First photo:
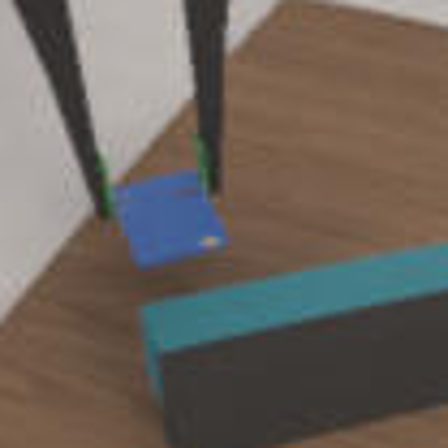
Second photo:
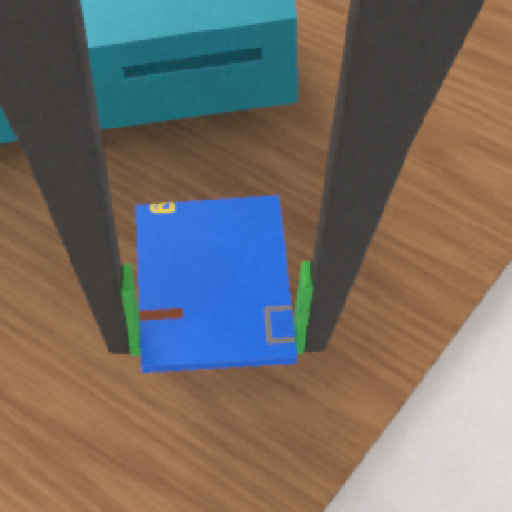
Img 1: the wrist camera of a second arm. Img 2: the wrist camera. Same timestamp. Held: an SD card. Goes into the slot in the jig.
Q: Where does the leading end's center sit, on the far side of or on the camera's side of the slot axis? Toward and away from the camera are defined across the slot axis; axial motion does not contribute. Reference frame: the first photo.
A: Far side
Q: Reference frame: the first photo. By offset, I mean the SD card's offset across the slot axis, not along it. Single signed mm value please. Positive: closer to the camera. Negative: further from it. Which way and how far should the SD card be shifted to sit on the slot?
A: 3
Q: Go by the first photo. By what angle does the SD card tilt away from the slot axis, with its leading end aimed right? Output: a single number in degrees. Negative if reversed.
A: -1
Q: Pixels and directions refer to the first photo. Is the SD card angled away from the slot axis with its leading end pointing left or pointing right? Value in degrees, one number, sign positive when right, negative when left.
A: -1
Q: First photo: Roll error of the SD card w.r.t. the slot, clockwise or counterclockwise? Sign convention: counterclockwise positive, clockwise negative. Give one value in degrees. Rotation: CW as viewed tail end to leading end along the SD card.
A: -4
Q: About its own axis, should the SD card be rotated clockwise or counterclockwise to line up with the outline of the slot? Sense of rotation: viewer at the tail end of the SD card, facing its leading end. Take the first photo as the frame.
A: Counterclockwise
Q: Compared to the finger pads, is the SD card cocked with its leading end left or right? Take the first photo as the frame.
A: Right
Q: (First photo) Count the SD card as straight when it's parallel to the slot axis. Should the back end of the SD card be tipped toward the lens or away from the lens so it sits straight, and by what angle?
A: Away from the lens, 3°
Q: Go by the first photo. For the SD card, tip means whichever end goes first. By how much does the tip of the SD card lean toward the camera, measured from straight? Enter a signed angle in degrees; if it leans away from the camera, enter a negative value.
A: -3°
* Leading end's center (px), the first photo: (184, 254)
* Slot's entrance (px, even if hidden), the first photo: (218, 311)
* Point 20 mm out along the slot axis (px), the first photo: (193, 260)
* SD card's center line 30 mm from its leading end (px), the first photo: (154, 186)
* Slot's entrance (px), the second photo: (192, 64)
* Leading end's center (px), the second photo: (207, 203)
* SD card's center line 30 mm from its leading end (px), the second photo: (218, 354)
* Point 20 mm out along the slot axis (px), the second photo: (199, 154)
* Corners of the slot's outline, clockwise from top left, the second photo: (122, 68), (261, 48), (262, 60), (124, 79)
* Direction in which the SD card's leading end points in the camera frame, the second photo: [-0.04, -0.90, 0.44]
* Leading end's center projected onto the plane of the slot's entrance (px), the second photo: (196, 79)
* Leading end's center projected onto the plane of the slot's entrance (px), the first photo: (216, 322)
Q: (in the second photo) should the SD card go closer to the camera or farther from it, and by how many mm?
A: closer to the camera, 4 mm
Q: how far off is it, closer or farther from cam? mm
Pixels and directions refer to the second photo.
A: farther, 4 mm
